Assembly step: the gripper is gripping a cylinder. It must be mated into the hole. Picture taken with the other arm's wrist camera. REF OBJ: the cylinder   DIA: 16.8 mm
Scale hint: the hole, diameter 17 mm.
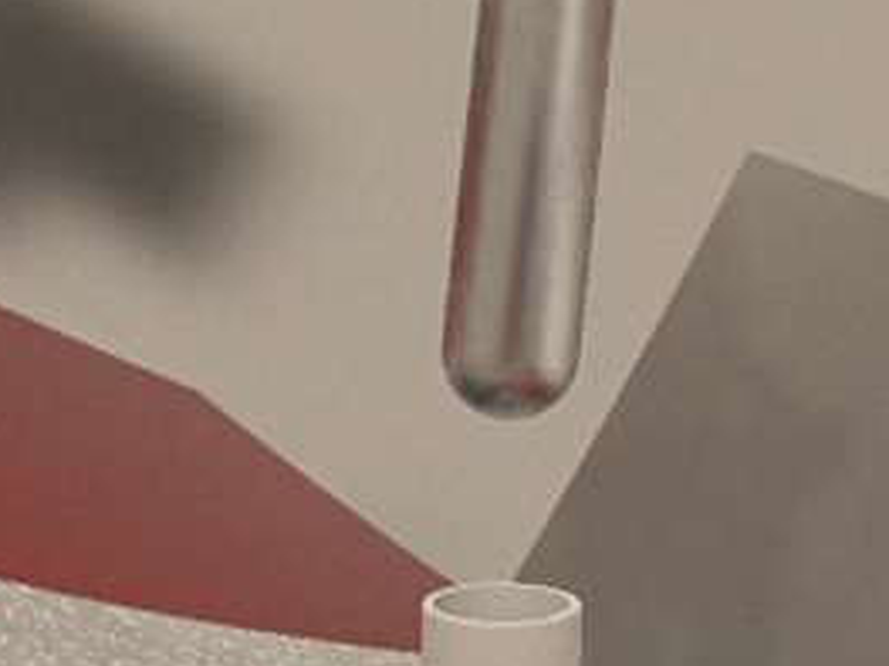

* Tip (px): [503, 417]
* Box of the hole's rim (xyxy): [432, 585, 570, 622]
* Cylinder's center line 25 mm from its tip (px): [525, 214]
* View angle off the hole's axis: 74°
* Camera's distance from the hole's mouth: 15.4 cm
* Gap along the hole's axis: 23.5 mm
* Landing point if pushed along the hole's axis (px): [502, 602]
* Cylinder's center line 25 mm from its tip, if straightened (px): [504, 213]
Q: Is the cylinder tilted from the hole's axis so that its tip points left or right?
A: Left
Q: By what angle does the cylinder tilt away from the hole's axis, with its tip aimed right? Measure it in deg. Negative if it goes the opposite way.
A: -6
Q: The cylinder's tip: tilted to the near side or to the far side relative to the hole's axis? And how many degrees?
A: Far side, 2°
